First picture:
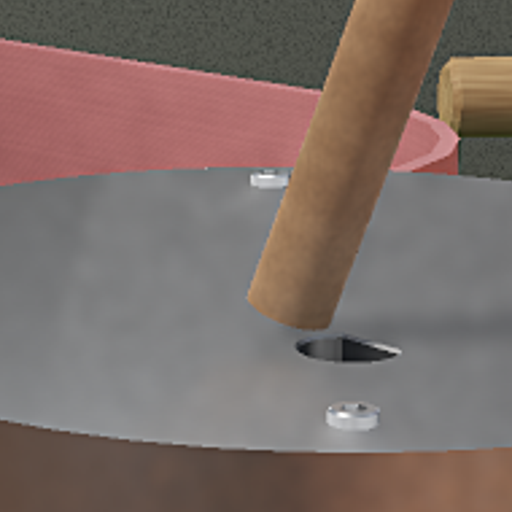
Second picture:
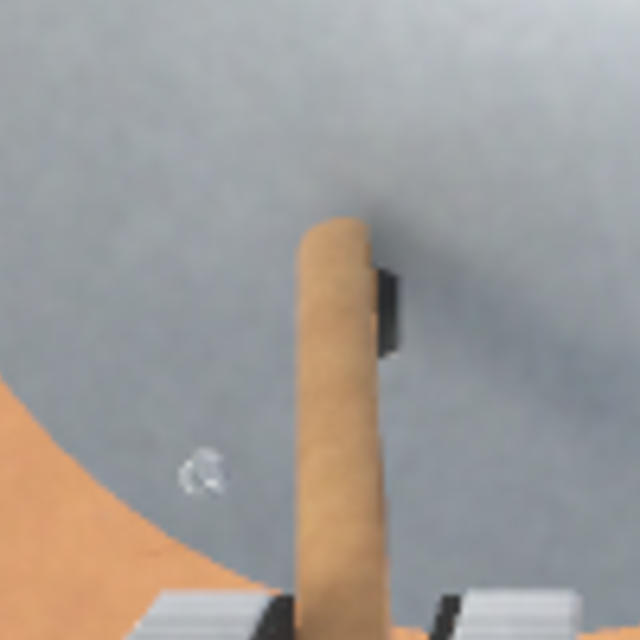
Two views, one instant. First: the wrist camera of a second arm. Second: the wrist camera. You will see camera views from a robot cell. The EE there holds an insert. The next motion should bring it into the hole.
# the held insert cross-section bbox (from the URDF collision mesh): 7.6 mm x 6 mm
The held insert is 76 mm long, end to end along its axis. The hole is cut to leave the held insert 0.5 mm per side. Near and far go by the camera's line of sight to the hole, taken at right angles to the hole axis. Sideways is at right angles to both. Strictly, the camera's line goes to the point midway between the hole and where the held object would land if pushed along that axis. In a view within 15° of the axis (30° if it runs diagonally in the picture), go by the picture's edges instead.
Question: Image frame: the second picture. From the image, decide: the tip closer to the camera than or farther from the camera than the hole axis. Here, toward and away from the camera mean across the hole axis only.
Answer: Closer
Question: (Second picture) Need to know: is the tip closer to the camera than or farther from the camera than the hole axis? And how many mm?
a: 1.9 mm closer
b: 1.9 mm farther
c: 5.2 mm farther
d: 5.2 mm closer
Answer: d
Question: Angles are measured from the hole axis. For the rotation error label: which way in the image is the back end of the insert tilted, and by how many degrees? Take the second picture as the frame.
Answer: Right, 14°
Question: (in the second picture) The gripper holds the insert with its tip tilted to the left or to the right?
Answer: The tip is tilted to the left.
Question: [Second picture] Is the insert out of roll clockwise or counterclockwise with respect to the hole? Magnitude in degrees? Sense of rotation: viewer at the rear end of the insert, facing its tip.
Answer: Counterclockwise, 2 degrees
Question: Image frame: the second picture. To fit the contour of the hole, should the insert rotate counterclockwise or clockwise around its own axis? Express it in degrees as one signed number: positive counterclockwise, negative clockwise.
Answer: -2
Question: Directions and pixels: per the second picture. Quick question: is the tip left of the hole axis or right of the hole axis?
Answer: Left
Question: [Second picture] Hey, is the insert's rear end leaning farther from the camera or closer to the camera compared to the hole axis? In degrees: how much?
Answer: Farther, 12 degrees
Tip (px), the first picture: (288, 309)
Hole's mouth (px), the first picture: (348, 347)
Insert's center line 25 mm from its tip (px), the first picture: (388, 43)
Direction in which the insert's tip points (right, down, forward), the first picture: [-0.29, 0.85, 0.43]
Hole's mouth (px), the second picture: (366, 314)
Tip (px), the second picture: (344, 255)
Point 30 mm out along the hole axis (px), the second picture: (307, 466)
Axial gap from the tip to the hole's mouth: 2.3 mm
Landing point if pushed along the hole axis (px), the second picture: (348, 246)
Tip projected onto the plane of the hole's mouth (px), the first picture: (288, 335)
